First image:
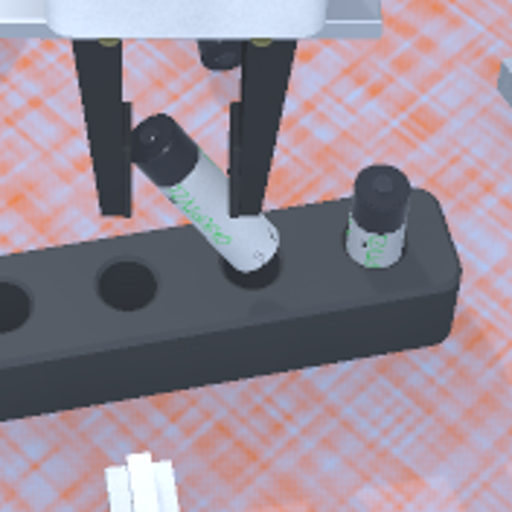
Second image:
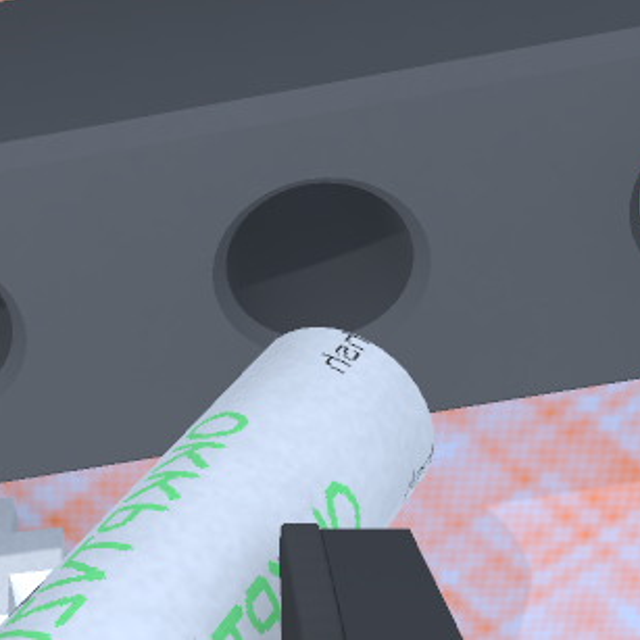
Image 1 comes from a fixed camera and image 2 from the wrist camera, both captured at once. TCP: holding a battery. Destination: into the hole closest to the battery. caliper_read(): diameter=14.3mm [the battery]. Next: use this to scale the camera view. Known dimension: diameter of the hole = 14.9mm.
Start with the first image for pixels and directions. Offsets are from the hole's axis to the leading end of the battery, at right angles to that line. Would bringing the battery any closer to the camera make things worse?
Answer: Yes
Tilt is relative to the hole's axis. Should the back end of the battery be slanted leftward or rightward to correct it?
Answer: It should be slanted rightward.
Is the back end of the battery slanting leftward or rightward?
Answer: It slants leftward.
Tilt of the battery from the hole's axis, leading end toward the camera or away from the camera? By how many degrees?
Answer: toward, 1 degree
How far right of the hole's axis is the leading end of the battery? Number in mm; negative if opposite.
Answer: 0.5
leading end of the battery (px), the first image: [255, 247]
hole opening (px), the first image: [252, 262]
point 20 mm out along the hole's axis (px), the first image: [255, 218]
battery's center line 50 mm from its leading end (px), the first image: [150, 137]
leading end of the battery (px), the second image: [342, 413]
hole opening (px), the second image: [321, 271]
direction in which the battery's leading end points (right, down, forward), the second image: [0.53, -0.32, 0.78]
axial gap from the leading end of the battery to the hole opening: 12.5 mm
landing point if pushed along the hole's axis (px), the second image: [319, 311]
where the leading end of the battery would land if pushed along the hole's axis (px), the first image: [252, 275]
